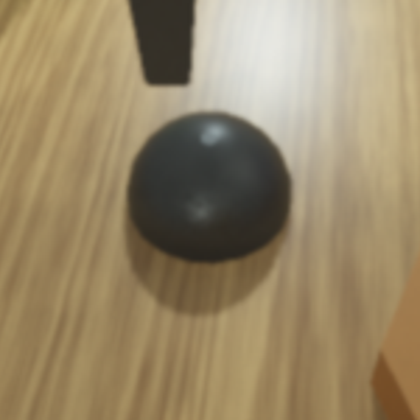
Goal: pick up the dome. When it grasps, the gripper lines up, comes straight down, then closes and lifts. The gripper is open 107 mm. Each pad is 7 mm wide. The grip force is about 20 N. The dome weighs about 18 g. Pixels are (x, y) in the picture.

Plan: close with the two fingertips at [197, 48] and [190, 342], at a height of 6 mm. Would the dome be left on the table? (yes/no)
no
